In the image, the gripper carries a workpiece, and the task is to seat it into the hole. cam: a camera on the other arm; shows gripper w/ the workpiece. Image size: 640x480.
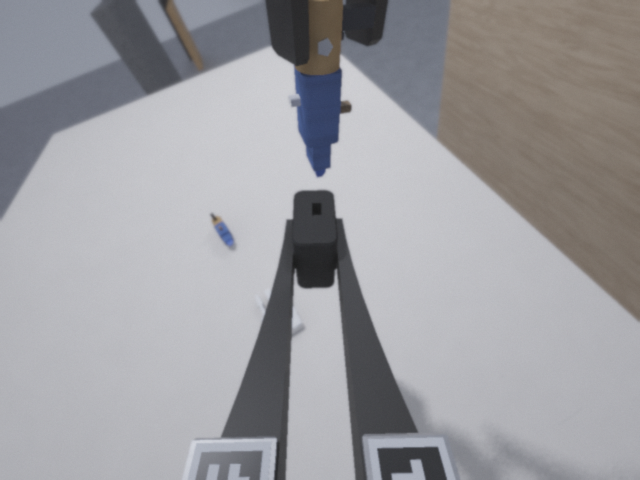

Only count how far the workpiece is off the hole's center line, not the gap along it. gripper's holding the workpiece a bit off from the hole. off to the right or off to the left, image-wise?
to the right
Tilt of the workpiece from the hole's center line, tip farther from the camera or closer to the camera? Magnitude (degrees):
0.0°
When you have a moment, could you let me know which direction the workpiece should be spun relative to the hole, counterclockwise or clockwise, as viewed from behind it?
Clockwise
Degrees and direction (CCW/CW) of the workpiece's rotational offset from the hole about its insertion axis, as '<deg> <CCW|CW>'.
15.0 CCW
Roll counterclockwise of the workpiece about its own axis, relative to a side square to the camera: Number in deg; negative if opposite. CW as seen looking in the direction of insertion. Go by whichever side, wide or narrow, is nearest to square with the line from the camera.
+16.1
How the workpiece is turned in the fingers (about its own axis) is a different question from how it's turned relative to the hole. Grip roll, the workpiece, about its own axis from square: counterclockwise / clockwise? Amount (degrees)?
18.6° clockwise
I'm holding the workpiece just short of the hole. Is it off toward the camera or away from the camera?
It's off away from the camera.
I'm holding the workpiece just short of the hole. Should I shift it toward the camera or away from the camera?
I should shift it toward the camera.
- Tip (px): (318, 174)
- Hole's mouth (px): (316, 209)
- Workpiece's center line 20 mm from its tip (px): (317, 117)
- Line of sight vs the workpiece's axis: 52.4°
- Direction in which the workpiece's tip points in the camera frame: [0.02, 0.63, 0.77]
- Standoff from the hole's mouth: 1.54 cm
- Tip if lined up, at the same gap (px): (316, 176)
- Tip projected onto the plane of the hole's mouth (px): (318, 207)
